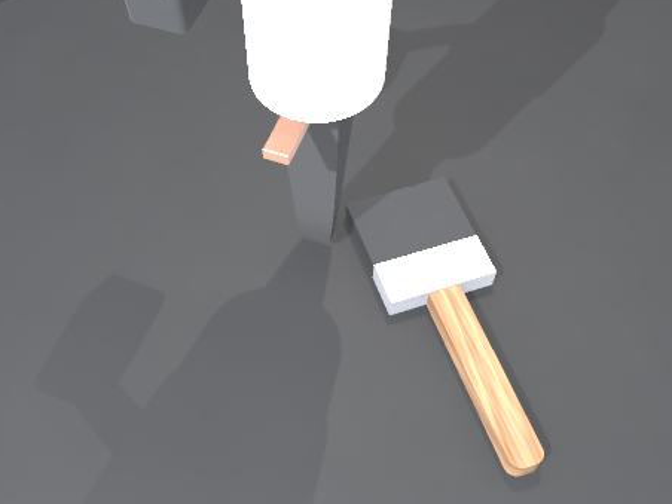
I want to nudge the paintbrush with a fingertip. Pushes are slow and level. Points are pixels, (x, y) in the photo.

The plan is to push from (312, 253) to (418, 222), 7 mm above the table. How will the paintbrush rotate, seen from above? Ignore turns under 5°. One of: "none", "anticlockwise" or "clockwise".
clockwise
